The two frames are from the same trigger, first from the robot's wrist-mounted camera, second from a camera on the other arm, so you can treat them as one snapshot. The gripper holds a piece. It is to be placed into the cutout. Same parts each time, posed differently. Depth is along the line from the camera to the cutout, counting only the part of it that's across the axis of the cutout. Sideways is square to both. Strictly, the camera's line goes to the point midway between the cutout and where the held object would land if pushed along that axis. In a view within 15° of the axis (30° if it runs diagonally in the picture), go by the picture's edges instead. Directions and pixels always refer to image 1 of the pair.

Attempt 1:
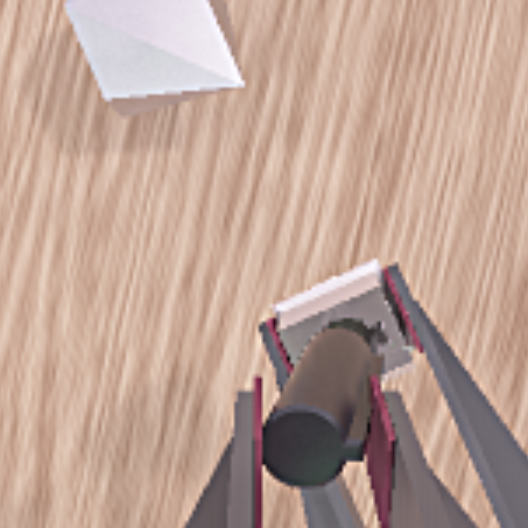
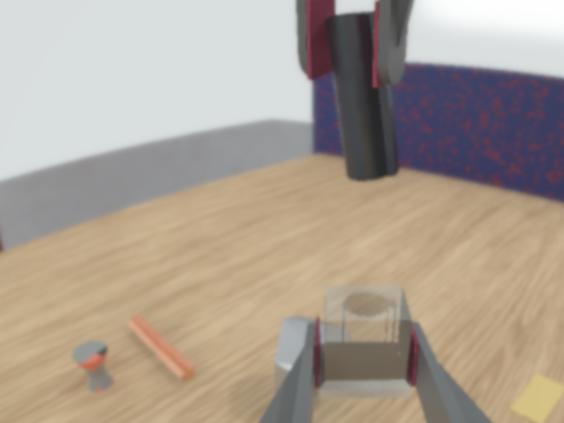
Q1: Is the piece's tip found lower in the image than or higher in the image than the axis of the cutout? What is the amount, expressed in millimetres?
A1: higher, 5 mm
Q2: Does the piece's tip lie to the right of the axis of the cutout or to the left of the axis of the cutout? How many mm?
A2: left, 2 mm
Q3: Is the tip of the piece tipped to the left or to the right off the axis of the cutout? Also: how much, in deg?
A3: right, 7 deg
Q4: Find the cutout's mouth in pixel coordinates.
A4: (347, 350)

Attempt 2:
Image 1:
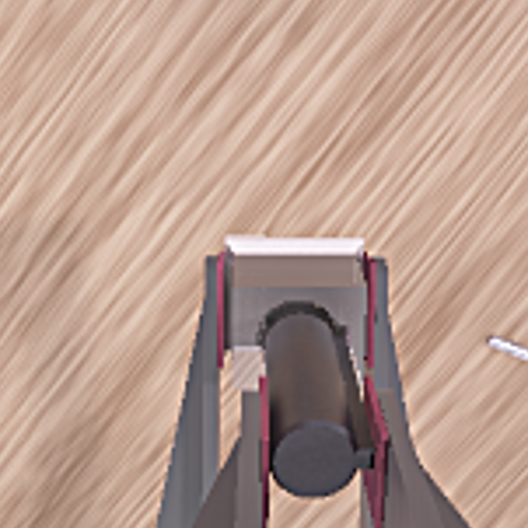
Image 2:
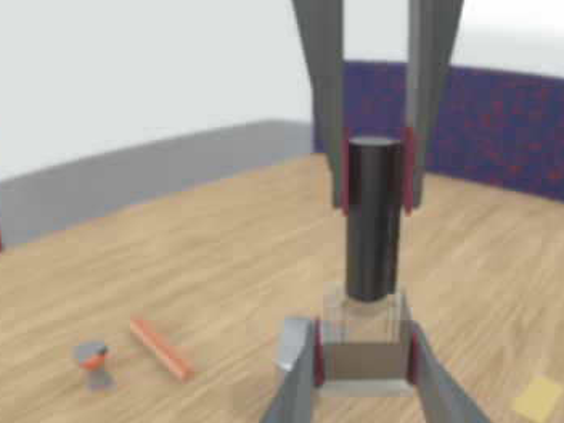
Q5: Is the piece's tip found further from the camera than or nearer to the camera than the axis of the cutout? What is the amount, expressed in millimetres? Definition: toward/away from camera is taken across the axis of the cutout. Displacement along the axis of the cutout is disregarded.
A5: 0 mm
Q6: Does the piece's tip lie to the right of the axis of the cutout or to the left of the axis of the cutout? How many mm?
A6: 0 mm
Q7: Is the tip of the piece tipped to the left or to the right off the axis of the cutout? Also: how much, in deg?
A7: 0 deg
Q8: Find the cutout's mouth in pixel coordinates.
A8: (298, 339)

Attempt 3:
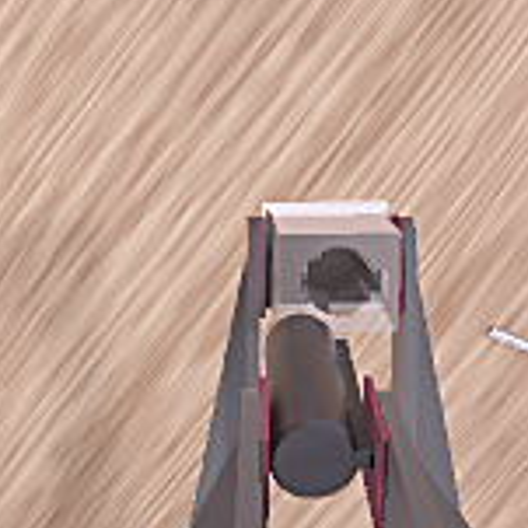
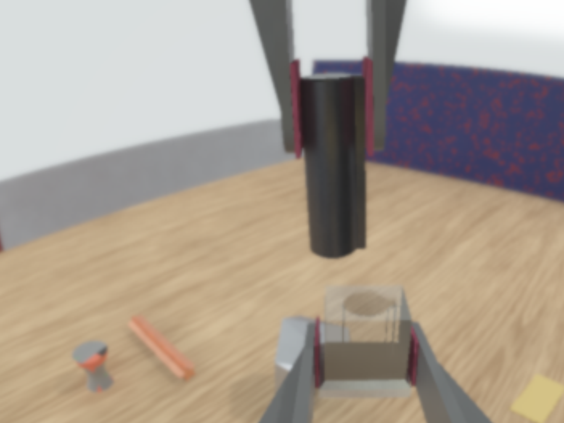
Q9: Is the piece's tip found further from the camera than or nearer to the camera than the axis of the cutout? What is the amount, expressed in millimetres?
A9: further, 2 mm
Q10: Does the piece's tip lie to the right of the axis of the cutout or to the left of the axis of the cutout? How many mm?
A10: left, 9 mm
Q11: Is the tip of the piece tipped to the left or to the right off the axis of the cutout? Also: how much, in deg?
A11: right, 3 deg
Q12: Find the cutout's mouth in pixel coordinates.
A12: (339, 283)

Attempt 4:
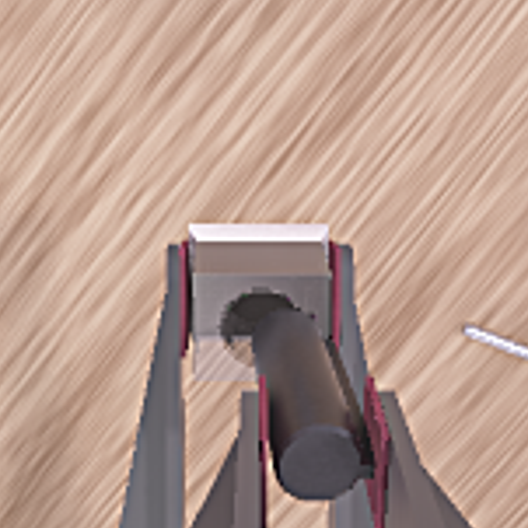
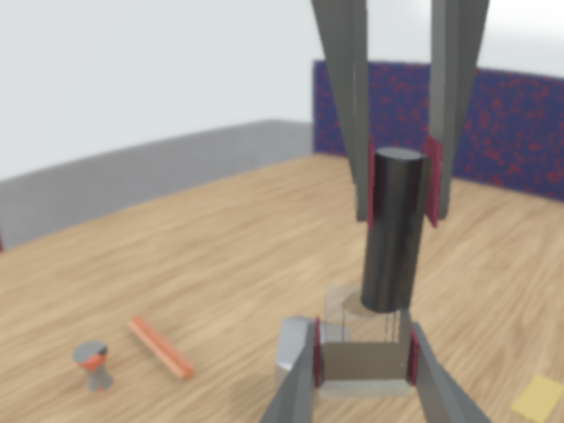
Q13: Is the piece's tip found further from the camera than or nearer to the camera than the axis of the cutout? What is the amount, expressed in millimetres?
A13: further, 2 mm
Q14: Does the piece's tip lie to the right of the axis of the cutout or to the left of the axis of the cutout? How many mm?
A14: right, 3 mm
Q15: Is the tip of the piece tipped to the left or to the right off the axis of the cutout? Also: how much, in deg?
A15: left, 3 deg
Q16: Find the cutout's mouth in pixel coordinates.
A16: (261, 328)

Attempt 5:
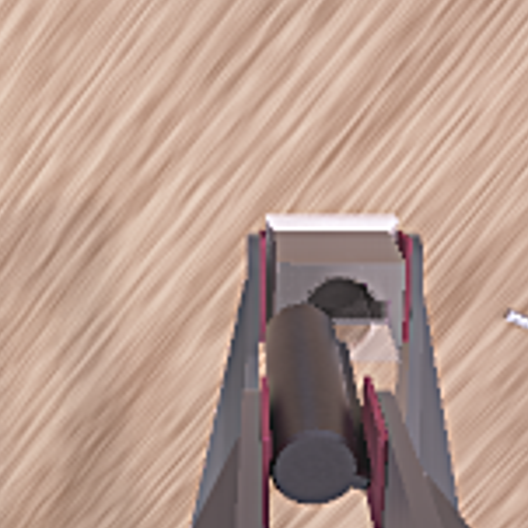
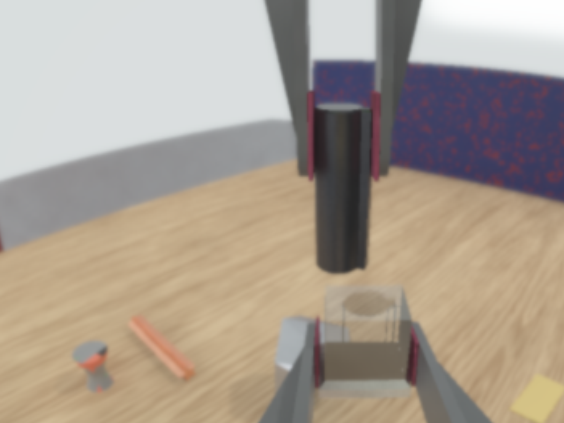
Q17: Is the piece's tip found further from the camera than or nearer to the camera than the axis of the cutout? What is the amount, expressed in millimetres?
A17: nearer, 2 mm
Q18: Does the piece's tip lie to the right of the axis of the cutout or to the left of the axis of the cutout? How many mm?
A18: left, 7 mm
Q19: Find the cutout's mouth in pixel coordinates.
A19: (340, 313)

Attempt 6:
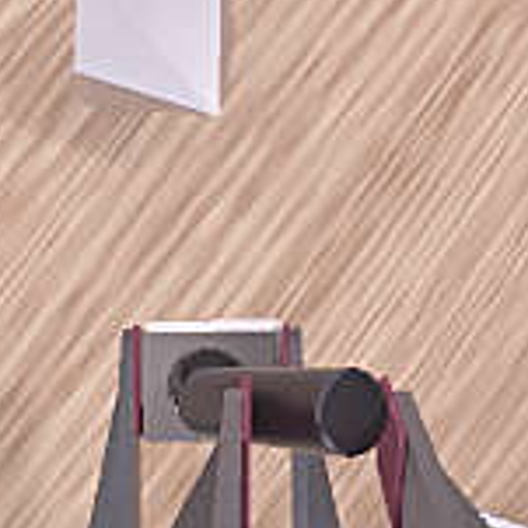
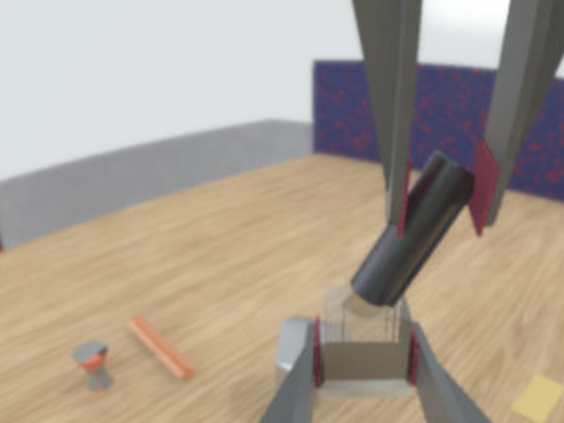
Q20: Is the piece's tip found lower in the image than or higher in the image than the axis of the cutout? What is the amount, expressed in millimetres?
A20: lower, 2 mm
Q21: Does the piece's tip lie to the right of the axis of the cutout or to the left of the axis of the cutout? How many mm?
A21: 0 mm
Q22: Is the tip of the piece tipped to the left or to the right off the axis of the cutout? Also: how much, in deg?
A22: left, 30 deg
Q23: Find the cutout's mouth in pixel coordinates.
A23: (208, 386)
